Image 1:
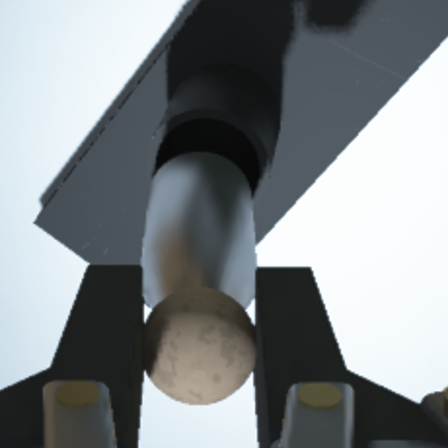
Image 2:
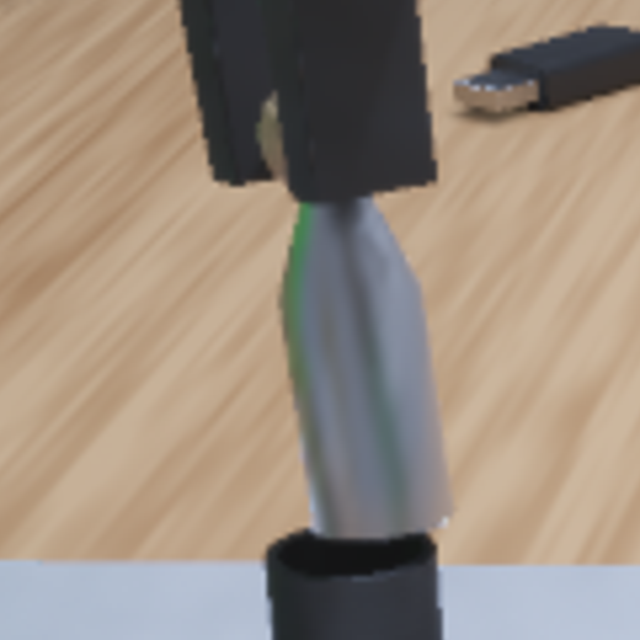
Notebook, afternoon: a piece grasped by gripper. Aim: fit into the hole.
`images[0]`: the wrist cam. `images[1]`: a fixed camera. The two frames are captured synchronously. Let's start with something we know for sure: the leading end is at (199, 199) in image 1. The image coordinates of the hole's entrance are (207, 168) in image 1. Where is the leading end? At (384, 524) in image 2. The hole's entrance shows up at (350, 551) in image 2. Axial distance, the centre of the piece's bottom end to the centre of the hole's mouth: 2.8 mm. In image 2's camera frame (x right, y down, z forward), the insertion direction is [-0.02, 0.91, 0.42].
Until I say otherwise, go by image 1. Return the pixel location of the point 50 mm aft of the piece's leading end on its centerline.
(198, 352)

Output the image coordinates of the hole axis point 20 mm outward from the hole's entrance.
(189, 218)

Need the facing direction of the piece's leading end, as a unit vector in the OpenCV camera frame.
[0.00, -0.52, 0.85]

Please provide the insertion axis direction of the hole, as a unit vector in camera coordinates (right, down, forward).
[0.14, -0.53, 0.84]

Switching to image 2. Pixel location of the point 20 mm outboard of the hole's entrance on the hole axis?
(338, 397)

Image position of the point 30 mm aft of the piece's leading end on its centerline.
(348, 285)

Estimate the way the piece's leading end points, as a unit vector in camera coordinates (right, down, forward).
[0.07, 0.94, 0.32]

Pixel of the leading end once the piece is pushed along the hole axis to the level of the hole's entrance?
(386, 545)

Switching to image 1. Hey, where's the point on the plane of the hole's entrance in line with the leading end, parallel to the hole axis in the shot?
(202, 192)

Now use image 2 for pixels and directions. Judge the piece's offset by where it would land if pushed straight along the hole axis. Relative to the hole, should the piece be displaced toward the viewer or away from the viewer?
Toward the viewer

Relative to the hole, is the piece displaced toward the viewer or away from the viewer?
Away from the viewer

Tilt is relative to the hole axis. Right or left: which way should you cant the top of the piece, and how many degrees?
Right, 3.9 degrees

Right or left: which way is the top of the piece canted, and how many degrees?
Left, 3.9 degrees

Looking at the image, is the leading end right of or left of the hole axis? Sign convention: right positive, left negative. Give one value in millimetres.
+4.3

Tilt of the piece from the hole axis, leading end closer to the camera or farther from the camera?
Closer
